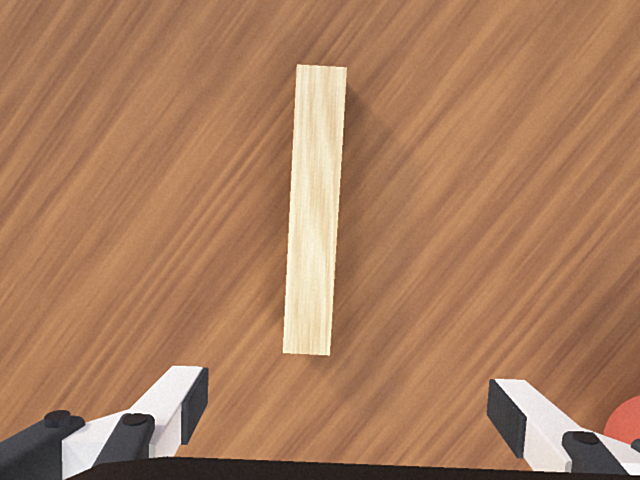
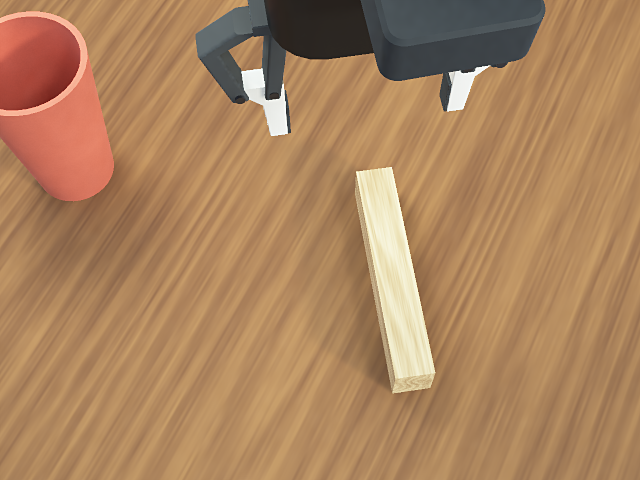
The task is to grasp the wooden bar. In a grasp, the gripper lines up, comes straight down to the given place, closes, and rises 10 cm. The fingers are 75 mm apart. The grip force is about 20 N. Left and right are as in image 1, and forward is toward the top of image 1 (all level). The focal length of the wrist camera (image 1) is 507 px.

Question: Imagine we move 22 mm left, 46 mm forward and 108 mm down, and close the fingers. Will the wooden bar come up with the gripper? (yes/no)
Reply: yes

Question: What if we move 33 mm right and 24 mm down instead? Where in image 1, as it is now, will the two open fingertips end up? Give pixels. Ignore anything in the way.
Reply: [328, 354] and [565, 364]
